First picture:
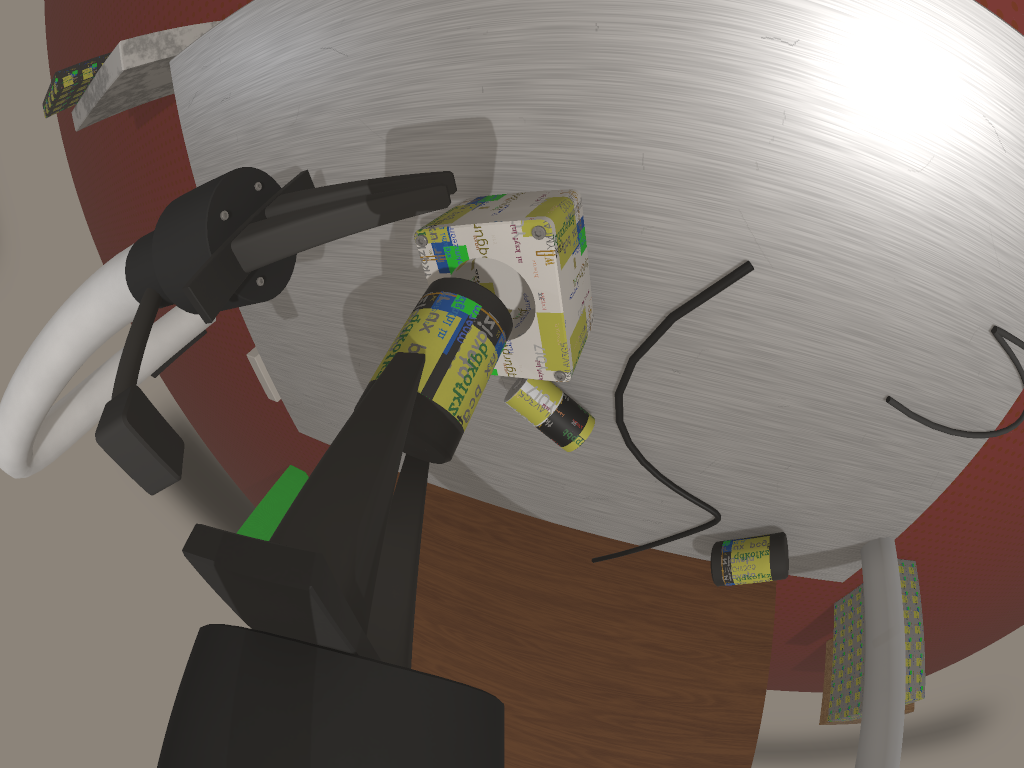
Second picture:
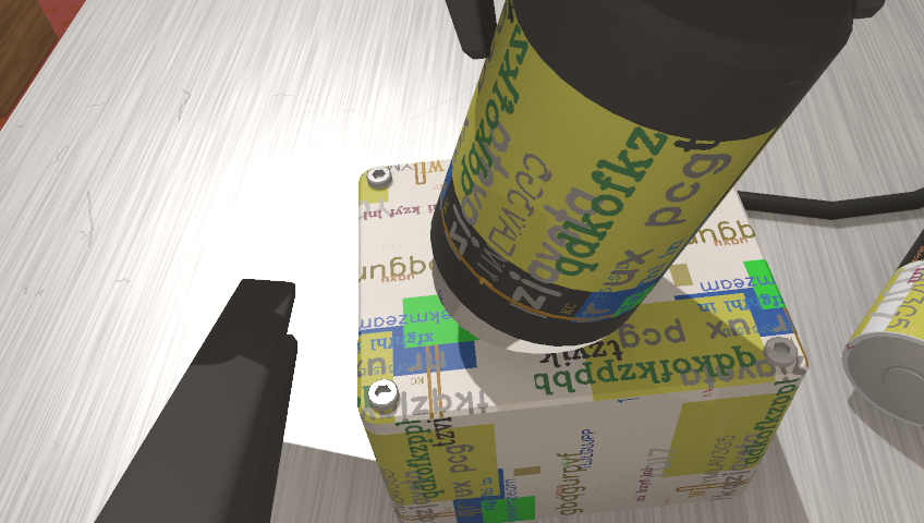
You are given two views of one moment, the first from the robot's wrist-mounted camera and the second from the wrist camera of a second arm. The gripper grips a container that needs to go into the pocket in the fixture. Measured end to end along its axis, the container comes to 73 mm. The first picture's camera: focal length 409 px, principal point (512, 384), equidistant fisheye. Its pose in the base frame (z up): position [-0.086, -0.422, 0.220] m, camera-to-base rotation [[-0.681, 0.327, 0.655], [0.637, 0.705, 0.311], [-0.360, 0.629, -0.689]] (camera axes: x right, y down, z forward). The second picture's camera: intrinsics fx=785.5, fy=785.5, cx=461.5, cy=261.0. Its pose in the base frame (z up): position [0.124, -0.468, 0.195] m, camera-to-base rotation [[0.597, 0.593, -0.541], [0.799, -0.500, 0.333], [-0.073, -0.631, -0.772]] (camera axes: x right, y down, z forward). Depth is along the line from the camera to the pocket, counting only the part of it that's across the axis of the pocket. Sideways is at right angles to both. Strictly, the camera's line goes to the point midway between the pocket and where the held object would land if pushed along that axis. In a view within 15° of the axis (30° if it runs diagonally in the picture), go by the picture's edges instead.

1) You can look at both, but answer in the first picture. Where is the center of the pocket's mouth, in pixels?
(490, 301)
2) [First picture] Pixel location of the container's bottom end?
(470, 308)
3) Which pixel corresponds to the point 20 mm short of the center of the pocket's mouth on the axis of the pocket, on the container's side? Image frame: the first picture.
(472, 321)
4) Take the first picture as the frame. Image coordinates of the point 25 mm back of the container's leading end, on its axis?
(448, 348)
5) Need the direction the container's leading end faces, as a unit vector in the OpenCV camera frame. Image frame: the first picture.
[0.36, -0.82, 0.44]
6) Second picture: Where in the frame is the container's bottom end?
(536, 253)
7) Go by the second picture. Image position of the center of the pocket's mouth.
(539, 262)
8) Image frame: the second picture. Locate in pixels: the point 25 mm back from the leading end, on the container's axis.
(579, 174)
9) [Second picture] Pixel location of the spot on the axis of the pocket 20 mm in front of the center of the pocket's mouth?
(539, 200)
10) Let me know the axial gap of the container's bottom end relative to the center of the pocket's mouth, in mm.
10.1 mm
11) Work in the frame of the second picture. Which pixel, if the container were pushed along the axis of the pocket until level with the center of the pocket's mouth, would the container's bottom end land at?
(536, 283)
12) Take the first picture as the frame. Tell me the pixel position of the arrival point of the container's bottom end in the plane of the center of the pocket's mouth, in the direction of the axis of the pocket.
(479, 298)
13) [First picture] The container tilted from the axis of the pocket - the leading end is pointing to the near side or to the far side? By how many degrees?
Near side, 16°
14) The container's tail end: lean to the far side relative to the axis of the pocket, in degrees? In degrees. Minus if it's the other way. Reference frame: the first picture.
16
